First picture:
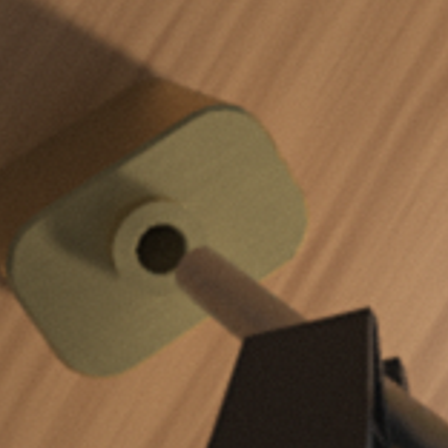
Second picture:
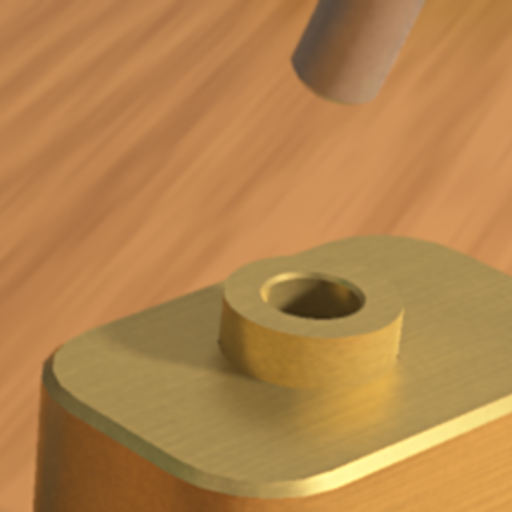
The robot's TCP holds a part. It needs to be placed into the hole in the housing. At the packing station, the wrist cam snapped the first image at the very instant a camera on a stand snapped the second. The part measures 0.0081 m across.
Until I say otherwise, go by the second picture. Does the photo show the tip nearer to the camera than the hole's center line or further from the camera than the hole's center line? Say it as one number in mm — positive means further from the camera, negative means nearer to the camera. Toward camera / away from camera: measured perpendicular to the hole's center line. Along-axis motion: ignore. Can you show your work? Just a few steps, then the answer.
The second picture: tip at (330, 82), hole at (313, 295)
The first picture: tip at (195, 268), hole at (161, 249)
Let g be the gap along the axis, d the offset away from the second picture's camera, and s the offset to the right in the second picture
s ≈ -0.6 mm
In the second picture it looks 18.5 mm out along the axis: 0.89 g + 0.45 d = 18.5
In the first picture it looks -1.3 mm across the axis (down is positive): -0.9 d - 0.45 s = -1.3
Solving: g = 19.9 mm, d = 1.7 mm
=> 1.7

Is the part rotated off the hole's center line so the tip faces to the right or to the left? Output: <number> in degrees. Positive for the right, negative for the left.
-17

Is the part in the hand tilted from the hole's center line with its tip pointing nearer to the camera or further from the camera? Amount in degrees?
further, 8°

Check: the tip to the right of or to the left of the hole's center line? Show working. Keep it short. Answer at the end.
Tip at (330, 82), hole at (313, 295)
Gap along the axis ≈ 19.9 mm
Pushed straight in, it lands at (307, 286)
Its miss has a component of 7.0 px to the left
Scale that way ≈ 11.25 px/mm
Offset = 7.0 / 11.25 = 0.6 mm
=> left
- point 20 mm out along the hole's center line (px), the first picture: (196, 280)
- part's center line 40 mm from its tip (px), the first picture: (363, 401)
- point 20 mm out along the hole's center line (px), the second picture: (337, 89)
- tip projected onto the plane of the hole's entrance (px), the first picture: (160, 238)
